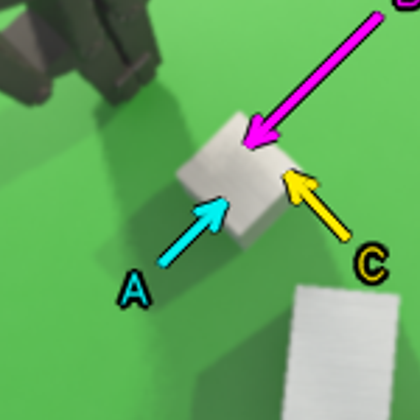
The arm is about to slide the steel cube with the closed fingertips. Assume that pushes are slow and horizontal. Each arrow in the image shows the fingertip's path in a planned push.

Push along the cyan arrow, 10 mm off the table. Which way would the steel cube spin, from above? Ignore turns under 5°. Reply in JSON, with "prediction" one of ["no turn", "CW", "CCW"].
{"prediction": "no turn"}
